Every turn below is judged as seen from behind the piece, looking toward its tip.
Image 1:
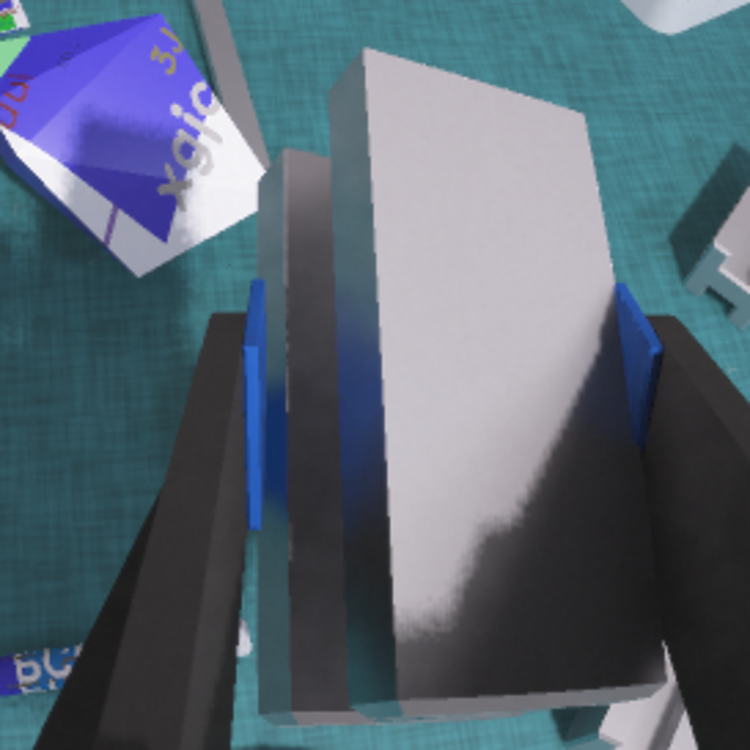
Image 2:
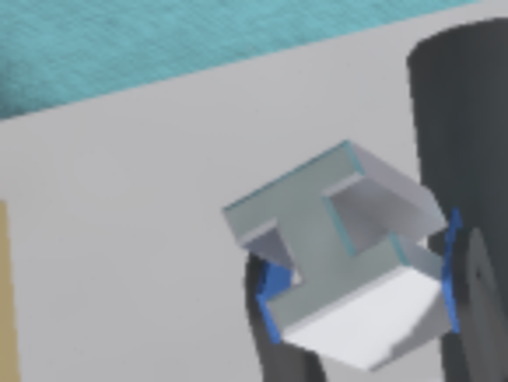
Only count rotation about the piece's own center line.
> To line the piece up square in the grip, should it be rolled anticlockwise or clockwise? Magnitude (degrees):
Anticlockwise, 24°
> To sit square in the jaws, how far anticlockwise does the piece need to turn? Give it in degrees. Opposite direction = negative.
24
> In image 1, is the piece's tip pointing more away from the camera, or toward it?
Away
